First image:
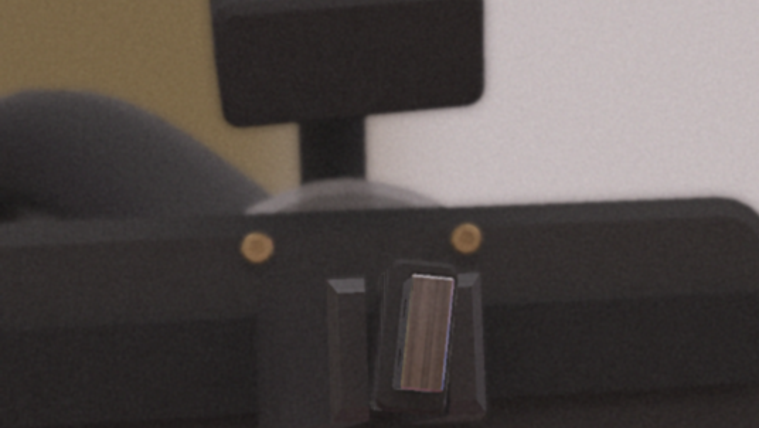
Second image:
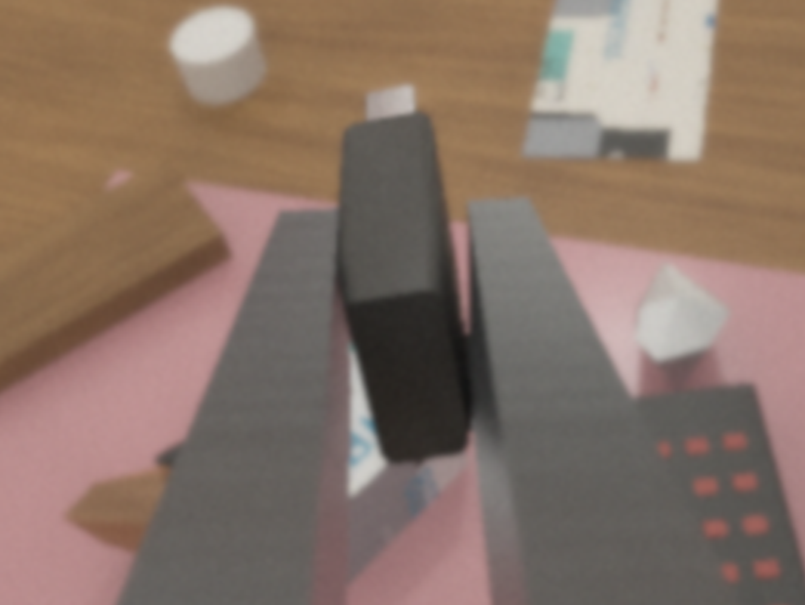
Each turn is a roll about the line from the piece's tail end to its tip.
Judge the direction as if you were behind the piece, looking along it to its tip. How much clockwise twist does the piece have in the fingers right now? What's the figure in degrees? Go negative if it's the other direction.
-8
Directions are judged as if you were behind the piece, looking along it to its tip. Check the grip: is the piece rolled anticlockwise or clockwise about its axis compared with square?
Anticlockwise
